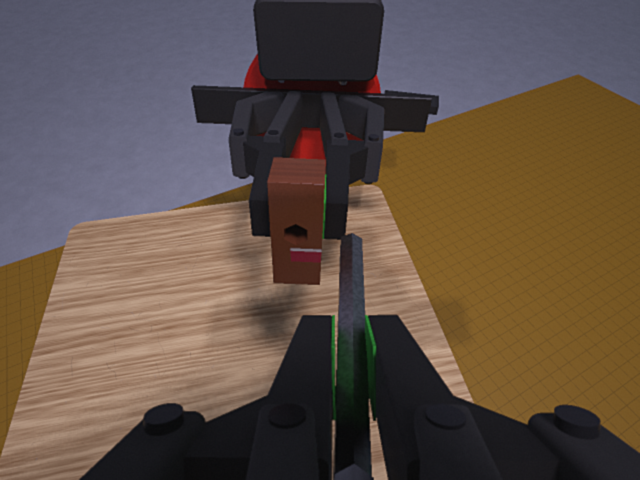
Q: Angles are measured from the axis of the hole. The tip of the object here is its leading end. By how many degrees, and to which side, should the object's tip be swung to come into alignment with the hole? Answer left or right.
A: 2 degrees, left

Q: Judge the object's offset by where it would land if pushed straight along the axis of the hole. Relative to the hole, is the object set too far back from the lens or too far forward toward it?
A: Too far back from the lens, 2.0 mm.

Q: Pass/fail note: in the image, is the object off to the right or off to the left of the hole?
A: Off to the right
